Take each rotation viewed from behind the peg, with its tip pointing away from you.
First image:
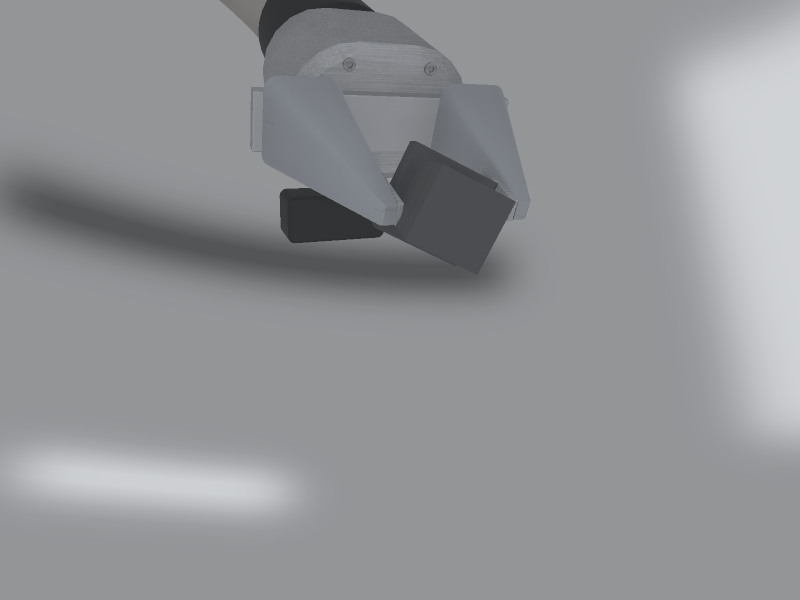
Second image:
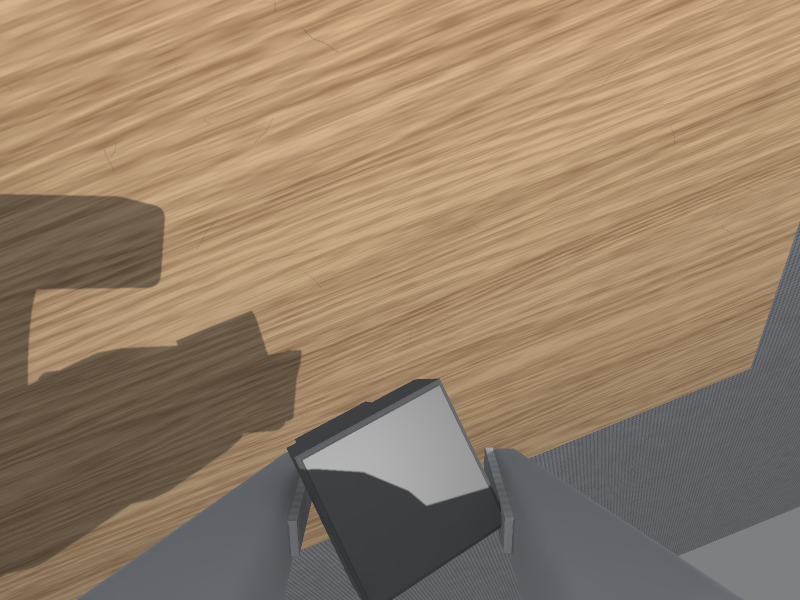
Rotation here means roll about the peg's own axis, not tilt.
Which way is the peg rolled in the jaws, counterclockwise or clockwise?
counterclockwise

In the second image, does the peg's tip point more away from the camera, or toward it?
away
